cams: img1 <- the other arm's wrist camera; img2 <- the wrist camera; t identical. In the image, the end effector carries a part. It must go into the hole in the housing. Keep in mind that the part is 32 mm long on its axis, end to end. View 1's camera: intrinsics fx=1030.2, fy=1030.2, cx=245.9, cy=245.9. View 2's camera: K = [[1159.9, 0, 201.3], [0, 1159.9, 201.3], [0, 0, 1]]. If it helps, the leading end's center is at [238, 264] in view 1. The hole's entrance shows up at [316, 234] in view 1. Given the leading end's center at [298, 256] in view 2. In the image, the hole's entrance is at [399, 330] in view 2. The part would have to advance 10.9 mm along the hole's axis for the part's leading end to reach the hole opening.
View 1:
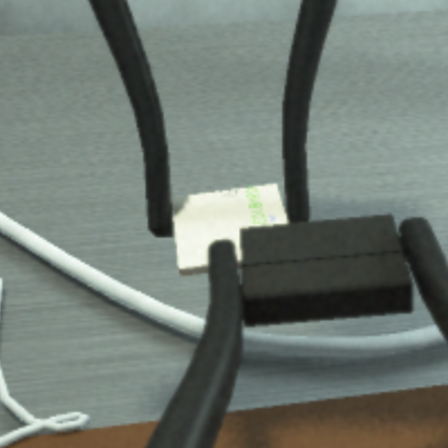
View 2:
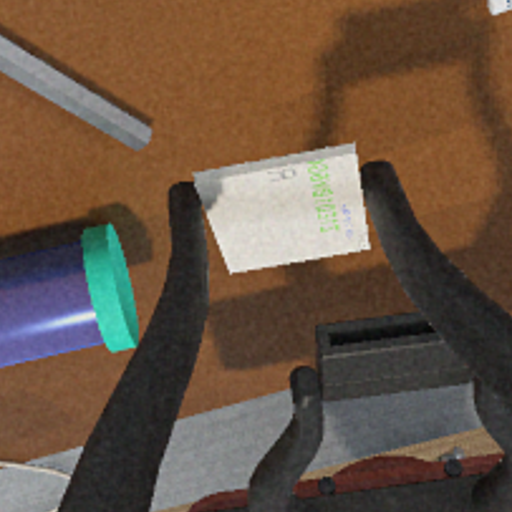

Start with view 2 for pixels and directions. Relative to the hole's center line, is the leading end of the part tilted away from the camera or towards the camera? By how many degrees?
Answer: Away, 1°
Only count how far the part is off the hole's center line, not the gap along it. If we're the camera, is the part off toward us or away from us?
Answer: away from us
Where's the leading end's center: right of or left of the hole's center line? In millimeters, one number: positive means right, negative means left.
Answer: -17.6
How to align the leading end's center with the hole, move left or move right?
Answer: Right
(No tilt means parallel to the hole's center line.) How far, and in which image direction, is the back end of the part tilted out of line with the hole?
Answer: 5° to the left
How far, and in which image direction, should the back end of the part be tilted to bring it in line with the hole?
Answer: 5° to the right
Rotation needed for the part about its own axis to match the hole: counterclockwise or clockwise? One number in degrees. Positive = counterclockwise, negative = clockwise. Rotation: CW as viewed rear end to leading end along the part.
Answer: 0
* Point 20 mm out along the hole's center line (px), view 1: [309, 186]
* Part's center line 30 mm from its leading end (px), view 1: [225, 198]
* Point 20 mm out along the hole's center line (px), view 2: [405, 282]
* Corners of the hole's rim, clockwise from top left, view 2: [328, 333], [468, 314], [471, 328], [330, 346]
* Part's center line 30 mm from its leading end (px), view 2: [275, 170]
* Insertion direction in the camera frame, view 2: [0.10, 0.48, 0.87]
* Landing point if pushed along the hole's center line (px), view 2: [300, 282]
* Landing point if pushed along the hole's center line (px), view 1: [239, 293]
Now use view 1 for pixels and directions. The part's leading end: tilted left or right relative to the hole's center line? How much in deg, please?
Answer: Right, 5°
